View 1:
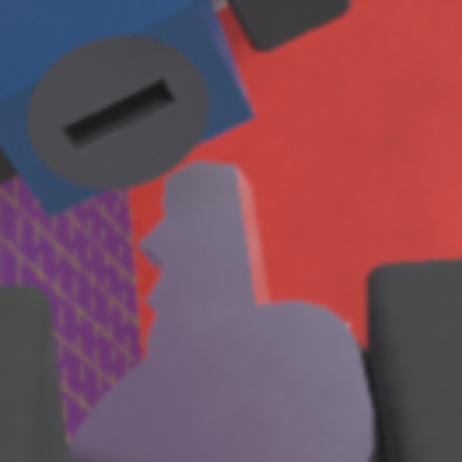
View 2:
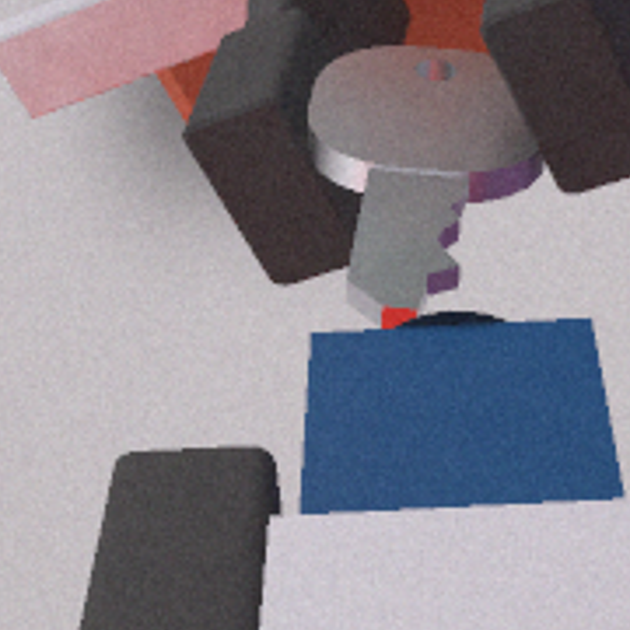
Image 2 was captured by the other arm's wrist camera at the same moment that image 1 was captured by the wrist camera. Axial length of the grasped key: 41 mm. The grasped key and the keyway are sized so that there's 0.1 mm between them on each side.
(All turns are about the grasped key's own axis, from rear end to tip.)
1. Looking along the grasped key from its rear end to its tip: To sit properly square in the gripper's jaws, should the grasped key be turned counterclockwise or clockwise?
clockwise

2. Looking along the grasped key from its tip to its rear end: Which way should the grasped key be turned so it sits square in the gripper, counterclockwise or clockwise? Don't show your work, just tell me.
counterclockwise

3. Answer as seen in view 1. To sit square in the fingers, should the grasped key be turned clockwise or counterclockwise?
clockwise
